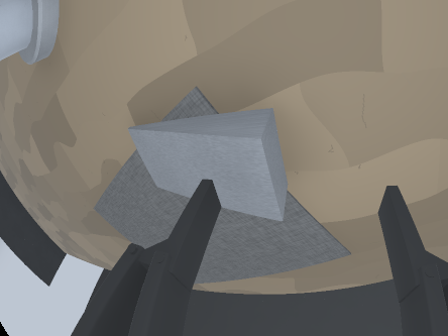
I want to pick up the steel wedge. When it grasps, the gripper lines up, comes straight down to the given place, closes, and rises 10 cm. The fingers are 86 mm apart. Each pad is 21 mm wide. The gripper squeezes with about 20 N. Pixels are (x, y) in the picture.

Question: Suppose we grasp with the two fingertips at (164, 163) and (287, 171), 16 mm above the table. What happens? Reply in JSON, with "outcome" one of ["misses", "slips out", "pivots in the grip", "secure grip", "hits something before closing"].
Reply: {"outcome": "slips out"}
